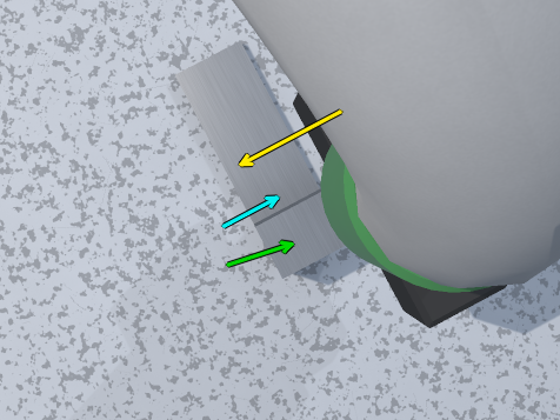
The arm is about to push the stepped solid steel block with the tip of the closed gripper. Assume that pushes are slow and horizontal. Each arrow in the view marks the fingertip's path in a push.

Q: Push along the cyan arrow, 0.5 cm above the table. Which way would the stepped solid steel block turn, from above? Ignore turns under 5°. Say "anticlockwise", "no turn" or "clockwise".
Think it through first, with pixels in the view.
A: The push goes from (224, 226) to (276, 197).
In the view, it goes mostly right.
The center of mass is at (282, 196).
The push's line passes through the center of mass.
Pushing right, through the center of mass, slides it with almost no turn.
Answer: no turn
